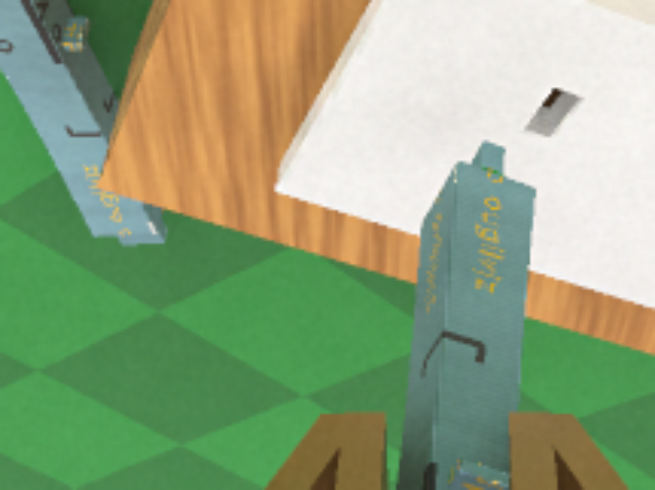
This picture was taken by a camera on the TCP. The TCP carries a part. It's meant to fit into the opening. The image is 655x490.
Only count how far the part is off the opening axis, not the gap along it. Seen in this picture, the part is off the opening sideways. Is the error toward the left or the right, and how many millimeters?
Toward the left, 5.3 mm
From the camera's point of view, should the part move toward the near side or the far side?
Toward the near side.
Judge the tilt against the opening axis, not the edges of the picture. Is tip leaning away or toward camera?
away
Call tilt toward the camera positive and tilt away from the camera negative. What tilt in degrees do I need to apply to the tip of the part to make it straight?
+9°
